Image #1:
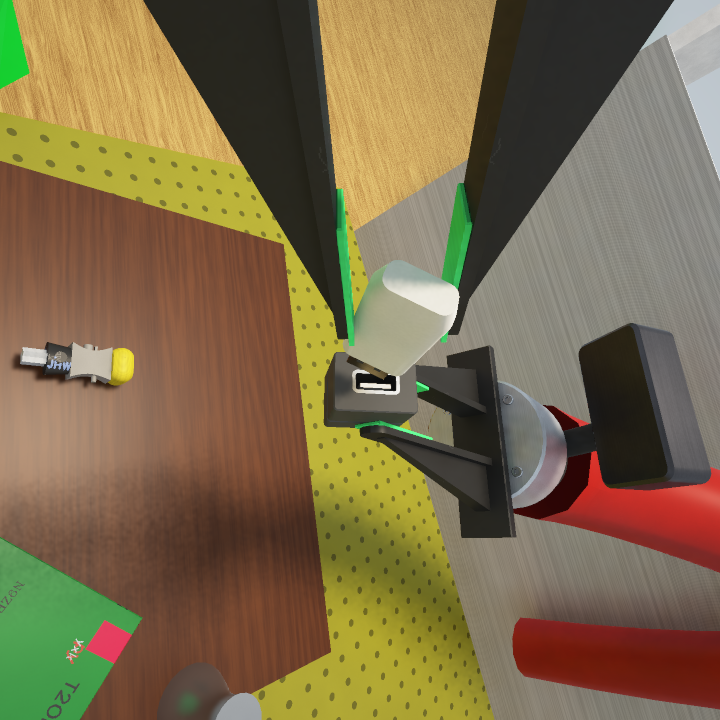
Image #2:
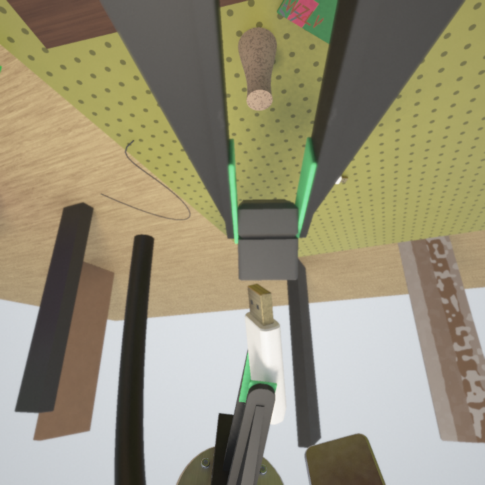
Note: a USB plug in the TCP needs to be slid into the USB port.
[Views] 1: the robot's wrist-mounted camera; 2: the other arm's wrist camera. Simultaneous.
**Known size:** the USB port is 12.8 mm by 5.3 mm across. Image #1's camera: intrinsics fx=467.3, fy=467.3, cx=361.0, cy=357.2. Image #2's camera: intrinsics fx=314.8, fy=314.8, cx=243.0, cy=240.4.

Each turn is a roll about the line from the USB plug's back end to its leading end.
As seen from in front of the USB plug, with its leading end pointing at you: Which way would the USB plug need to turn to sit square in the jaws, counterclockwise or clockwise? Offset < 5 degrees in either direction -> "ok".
Clockwise
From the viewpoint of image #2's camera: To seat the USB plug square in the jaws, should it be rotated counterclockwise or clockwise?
Clockwise
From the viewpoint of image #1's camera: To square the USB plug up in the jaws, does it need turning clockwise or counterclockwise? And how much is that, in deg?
Counterclockwise, 25 degrees
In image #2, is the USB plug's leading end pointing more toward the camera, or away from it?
Toward
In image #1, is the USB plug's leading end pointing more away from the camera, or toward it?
Away
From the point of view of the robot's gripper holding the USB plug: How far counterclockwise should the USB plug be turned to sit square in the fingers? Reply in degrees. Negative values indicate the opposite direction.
25
